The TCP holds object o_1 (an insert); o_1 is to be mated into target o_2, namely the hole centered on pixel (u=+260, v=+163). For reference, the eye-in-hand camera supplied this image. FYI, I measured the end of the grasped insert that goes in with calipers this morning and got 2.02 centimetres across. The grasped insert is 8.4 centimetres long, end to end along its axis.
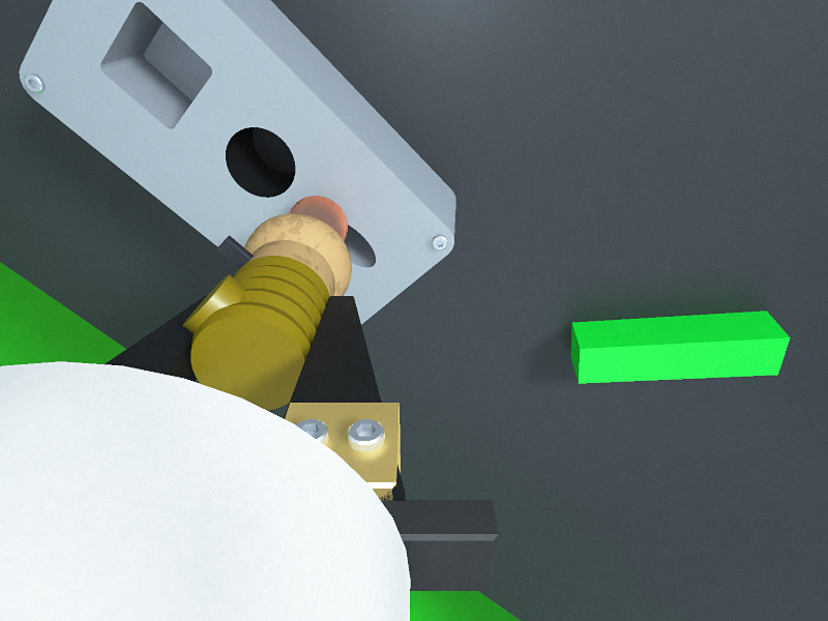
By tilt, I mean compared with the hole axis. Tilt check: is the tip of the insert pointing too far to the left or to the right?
left

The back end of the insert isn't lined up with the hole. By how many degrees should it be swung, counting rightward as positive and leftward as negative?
-5°

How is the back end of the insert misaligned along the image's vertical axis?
Tilted up

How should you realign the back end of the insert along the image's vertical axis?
Tilt it down

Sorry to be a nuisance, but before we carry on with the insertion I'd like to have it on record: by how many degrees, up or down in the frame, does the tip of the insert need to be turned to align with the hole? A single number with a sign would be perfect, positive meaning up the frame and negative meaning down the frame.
+5°

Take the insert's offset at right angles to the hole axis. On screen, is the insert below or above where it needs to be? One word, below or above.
below

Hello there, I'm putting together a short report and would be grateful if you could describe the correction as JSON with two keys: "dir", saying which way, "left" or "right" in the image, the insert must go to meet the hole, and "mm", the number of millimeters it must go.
{"dir": "left", "mm": 18}

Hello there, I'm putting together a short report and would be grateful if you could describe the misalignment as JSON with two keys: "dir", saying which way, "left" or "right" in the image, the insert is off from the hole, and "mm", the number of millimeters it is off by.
{"dir": "right", "mm": 18}
